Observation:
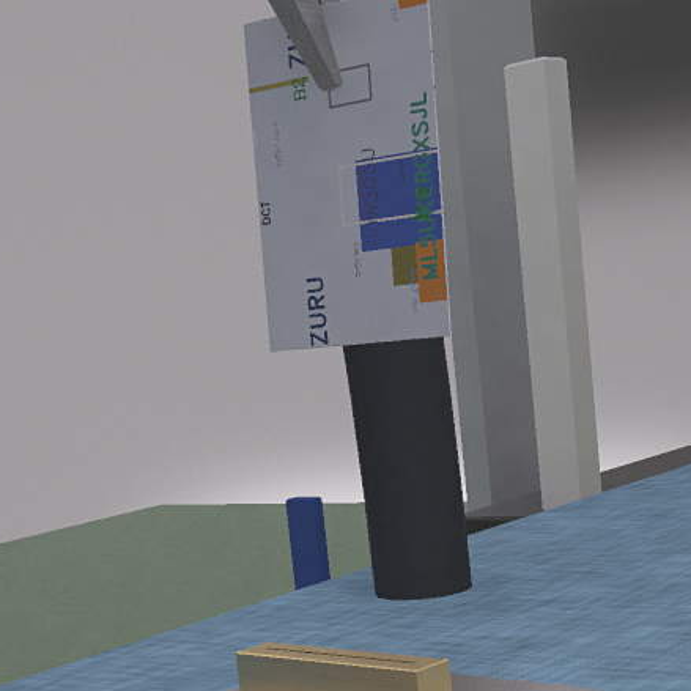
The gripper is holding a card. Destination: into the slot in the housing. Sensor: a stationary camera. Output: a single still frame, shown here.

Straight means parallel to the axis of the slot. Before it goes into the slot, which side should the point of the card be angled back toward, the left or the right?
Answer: It should be angled back toward the right.
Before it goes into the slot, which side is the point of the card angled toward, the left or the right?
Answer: It's angled toward the left.
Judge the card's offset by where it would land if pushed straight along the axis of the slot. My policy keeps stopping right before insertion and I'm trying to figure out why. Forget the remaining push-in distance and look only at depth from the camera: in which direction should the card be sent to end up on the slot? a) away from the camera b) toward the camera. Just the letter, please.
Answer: a
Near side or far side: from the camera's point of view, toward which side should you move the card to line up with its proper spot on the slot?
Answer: Far side
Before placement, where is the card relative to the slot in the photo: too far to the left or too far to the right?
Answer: It's too far to the right.
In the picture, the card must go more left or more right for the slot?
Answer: More left
